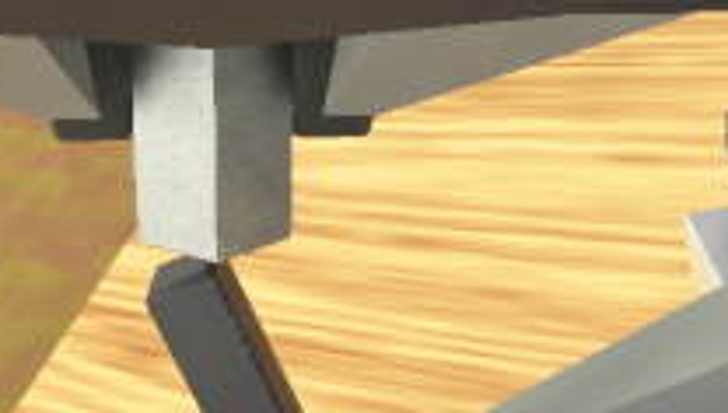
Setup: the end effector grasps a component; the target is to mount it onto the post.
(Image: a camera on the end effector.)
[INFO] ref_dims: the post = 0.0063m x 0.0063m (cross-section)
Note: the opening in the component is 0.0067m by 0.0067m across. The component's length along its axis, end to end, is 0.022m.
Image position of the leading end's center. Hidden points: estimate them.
(213, 221)
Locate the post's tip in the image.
(180, 267)
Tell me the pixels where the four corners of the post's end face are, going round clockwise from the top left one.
(156, 265), (213, 243), (205, 269), (146, 292)
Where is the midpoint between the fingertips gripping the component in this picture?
(211, 75)
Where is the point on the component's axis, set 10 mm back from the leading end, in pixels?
(211, 107)
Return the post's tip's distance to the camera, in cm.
11.7 cm
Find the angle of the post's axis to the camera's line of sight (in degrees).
71
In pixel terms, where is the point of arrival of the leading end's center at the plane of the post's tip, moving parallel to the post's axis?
(228, 252)
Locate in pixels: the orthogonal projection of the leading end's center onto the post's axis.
(164, 236)
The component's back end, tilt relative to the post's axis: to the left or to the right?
Right
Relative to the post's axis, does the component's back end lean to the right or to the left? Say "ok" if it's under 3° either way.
Right
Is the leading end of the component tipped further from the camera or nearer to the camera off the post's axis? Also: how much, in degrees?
15° further
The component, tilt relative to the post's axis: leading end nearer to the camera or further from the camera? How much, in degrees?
15° further
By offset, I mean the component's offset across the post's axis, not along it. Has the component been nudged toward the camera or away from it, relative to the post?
Toward it
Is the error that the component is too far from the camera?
No
